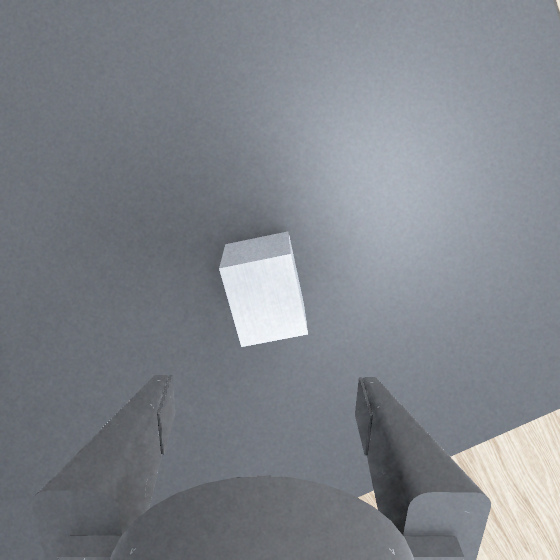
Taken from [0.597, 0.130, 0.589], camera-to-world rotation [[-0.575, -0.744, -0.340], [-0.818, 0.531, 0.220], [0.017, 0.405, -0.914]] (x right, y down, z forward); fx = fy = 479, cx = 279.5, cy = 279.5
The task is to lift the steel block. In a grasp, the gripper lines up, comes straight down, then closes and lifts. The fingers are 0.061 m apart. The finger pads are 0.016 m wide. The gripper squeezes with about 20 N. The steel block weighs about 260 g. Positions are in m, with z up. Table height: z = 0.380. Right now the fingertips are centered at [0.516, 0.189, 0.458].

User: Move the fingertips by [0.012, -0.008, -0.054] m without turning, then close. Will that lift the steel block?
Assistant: Yes
